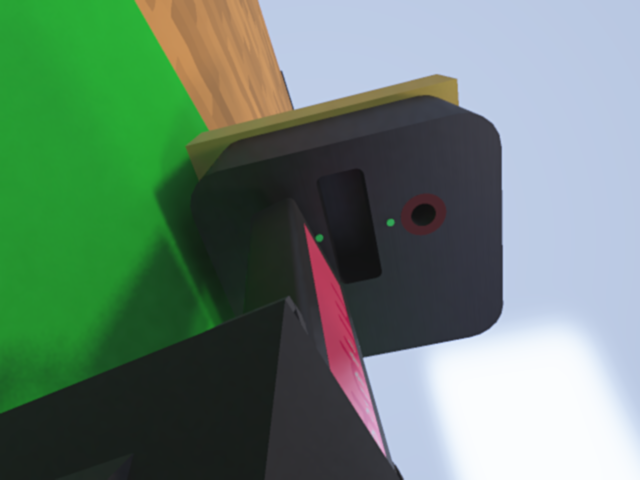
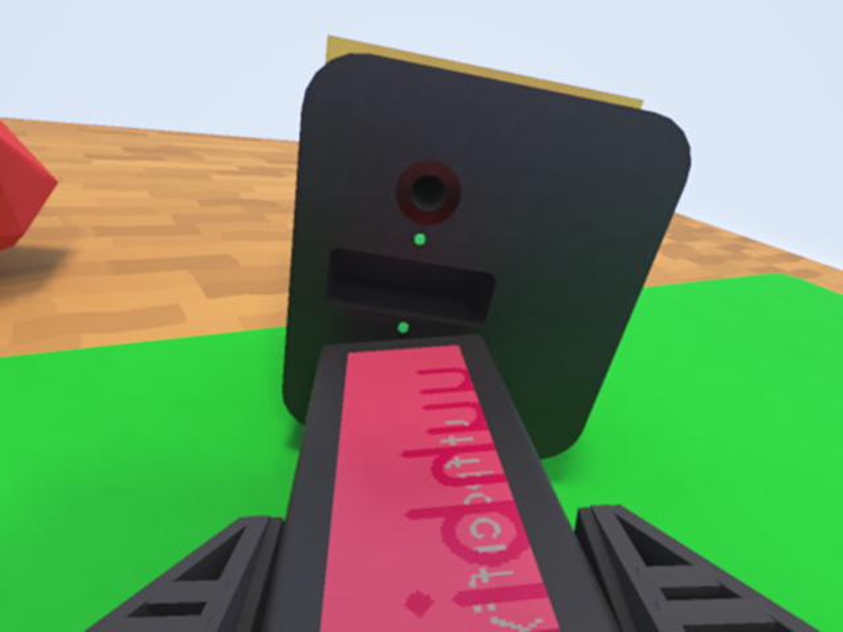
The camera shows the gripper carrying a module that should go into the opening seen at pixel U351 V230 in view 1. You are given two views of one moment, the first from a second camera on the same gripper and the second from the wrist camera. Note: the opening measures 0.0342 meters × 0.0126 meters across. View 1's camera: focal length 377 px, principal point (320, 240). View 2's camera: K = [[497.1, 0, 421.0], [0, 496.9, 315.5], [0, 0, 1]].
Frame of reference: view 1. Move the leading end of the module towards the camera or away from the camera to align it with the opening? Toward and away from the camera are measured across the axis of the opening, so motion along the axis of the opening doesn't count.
Towards
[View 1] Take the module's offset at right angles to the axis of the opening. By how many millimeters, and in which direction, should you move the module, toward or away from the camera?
3 mm toward the camera
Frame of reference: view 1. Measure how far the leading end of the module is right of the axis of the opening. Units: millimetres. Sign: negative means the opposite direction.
-14
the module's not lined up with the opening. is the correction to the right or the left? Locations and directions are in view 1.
to the right
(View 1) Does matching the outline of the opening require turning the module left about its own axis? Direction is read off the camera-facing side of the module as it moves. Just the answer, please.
No
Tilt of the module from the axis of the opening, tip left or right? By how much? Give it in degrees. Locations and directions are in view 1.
5.2 degrees left
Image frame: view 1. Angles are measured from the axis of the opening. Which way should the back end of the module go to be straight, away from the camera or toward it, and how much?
Toward the camera, 2.8 degrees.
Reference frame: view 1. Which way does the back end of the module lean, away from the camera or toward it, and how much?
Away from the camera, 2.8 degrees.
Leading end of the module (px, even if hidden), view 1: (300, 255)
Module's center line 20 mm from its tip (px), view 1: (306, 303)
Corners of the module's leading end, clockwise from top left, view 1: (251, 216), (290, 197), (342, 289), (308, 304)
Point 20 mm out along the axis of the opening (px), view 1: (359, 269)
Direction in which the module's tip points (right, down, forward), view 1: [-0.12, -0.49, 0.86]
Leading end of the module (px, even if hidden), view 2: (403, 364)
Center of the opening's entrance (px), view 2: (410, 289)
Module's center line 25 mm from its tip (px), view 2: (412, 436)
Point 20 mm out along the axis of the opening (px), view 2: (409, 336)
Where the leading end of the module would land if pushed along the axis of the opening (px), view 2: (404, 350)
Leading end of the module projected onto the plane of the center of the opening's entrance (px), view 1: (300, 245)
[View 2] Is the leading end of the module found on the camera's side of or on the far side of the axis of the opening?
Far side
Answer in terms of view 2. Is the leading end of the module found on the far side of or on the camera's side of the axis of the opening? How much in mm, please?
15 mm to the far side
